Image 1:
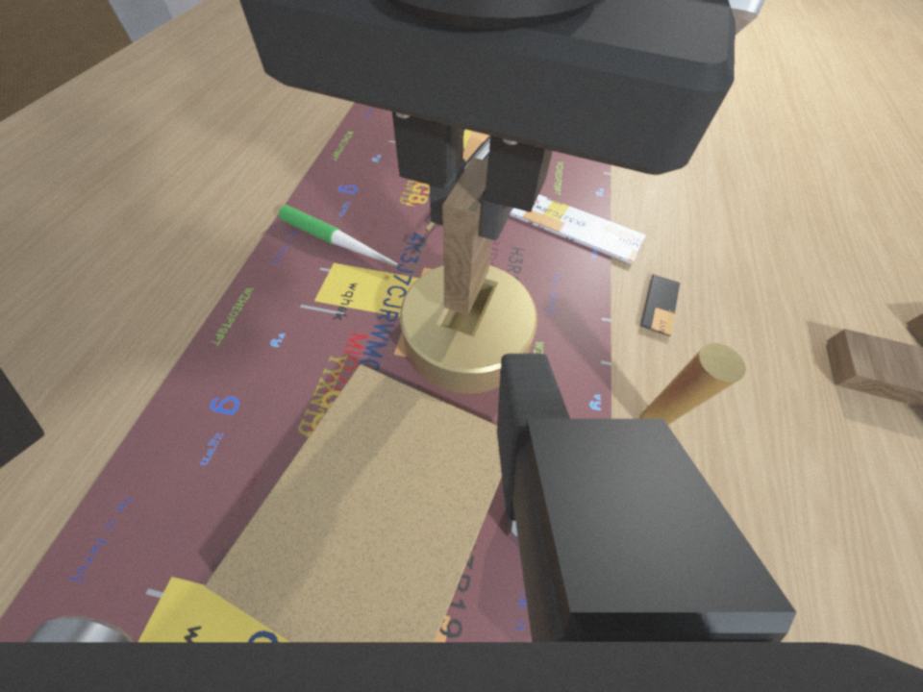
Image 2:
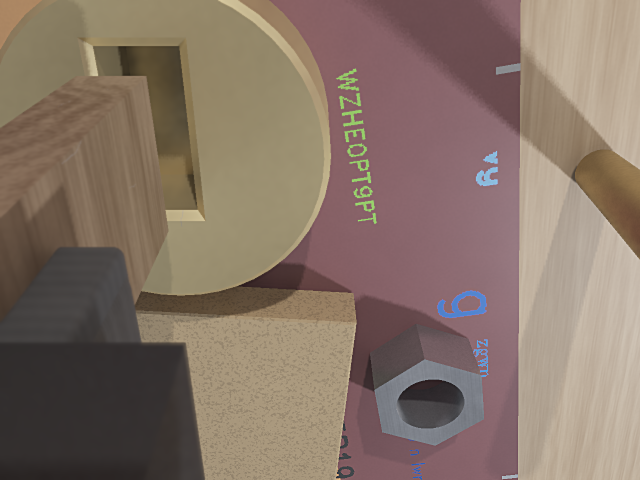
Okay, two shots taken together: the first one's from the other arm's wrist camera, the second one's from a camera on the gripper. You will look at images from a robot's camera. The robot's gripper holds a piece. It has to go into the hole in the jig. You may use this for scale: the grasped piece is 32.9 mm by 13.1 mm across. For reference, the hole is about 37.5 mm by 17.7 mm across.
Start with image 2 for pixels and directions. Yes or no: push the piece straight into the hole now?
Yes. It's lined up and straight, so slide it straight in.
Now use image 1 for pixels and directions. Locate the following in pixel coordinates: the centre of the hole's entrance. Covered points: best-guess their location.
(468, 302)
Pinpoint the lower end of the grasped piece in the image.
(467, 288)
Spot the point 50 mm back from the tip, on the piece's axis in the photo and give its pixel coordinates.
(472, 212)
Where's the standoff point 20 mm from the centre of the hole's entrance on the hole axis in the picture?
(470, 278)
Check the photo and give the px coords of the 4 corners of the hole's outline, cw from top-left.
(465, 274), (494, 283), (471, 333), (440, 323)
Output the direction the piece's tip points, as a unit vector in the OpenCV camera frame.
[-0.03, 0.53, 0.85]
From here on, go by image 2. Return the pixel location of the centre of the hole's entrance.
(146, 136)
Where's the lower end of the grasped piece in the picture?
(125, 158)
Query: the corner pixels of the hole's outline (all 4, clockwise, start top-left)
(89, 47), (177, 47), (196, 213), (120, 213)
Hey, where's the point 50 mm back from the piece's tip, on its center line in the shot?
(10, 309)
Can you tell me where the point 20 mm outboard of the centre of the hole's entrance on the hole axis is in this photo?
(119, 173)
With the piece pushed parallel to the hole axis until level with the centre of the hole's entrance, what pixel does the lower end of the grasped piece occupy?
(141, 138)
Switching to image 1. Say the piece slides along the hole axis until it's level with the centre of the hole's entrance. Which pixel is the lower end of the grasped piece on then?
(466, 302)
